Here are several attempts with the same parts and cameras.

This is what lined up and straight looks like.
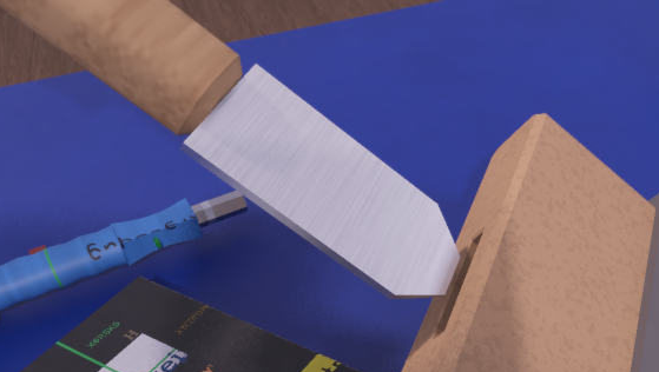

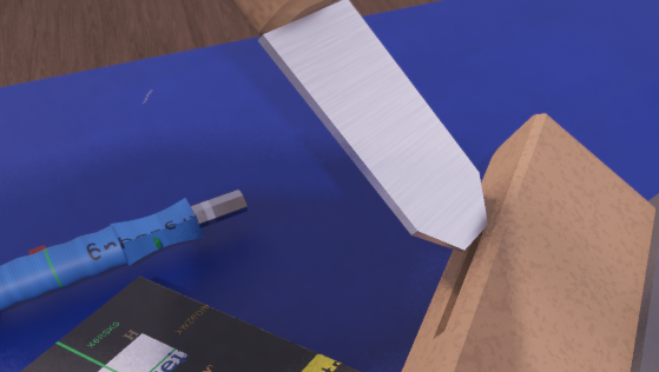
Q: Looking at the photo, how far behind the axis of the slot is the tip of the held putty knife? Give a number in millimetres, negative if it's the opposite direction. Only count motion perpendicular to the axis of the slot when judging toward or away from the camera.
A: 3
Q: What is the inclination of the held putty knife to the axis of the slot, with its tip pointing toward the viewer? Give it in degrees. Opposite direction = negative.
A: 6
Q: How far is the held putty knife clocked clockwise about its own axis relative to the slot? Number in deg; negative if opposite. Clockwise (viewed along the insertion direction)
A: 0
